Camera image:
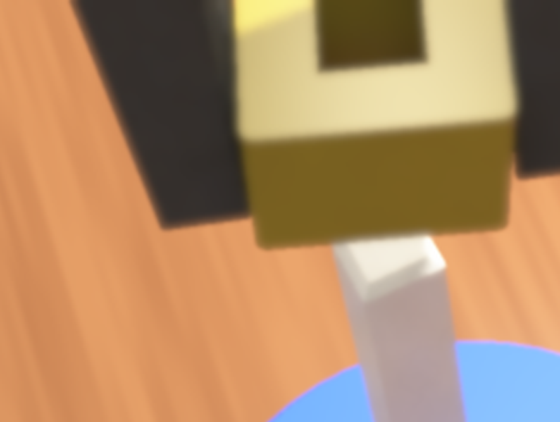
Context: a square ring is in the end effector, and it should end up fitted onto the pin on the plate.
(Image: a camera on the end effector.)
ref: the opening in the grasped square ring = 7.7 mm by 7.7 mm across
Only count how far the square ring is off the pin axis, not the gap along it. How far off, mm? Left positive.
-0.6 mm

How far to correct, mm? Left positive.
0.6 mm

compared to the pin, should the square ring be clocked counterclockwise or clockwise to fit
counterclockwise

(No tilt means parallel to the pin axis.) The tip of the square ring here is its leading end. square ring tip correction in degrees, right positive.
6

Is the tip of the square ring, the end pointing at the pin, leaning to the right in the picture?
No
